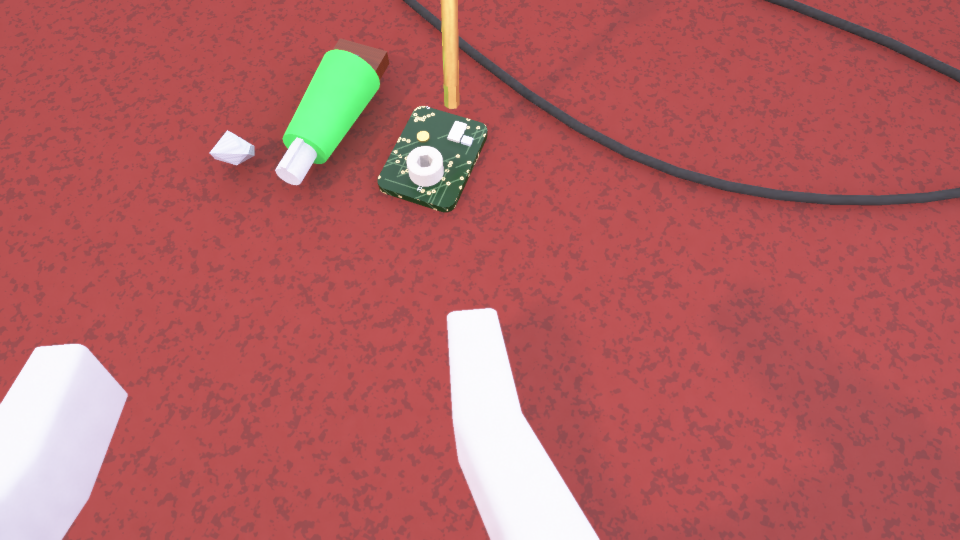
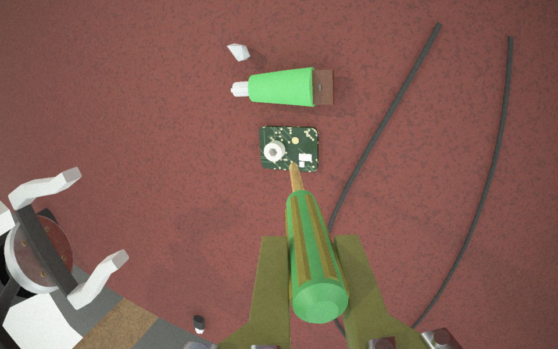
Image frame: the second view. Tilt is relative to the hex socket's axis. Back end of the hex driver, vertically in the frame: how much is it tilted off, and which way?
7.1°, up

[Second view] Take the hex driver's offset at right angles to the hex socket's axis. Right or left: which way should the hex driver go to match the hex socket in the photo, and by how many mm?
Left, 20.6 mm

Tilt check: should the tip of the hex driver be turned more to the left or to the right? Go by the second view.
right

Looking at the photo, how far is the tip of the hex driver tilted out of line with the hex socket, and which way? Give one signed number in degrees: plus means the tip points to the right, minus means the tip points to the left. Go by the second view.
-18.9°

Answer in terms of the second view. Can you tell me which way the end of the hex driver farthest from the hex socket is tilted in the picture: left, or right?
Right

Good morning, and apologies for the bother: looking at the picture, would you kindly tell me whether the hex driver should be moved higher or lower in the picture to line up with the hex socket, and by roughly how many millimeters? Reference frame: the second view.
Higher, by 3.9 mm

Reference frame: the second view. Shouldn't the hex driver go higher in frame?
Yes
